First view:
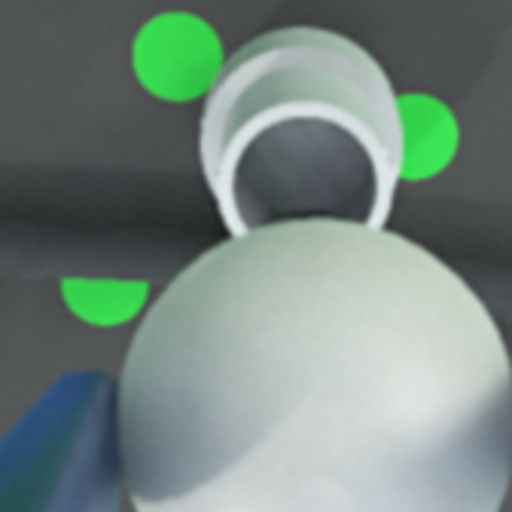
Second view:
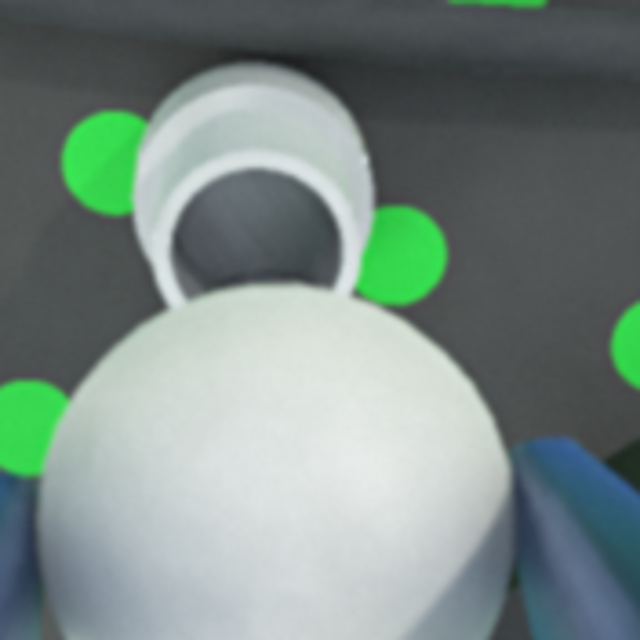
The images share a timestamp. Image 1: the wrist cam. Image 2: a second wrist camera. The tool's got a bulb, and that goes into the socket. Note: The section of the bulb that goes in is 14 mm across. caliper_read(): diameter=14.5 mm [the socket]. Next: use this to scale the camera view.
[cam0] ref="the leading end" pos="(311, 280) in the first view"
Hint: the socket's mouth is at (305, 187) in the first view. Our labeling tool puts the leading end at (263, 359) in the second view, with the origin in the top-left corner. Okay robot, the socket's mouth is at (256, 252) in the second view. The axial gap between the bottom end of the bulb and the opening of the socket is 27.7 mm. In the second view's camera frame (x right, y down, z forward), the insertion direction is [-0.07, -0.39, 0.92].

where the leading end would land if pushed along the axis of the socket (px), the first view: (305, 189)
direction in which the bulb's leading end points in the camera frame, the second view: [-0.07, -0.39, 0.92]
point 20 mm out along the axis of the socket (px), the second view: (261, 328)
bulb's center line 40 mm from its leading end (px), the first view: (320, 469)
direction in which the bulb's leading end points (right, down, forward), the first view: [-0.06, -0.39, 0.92]
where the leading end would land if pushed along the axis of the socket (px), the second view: (257, 250)
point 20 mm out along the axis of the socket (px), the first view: (309, 251)
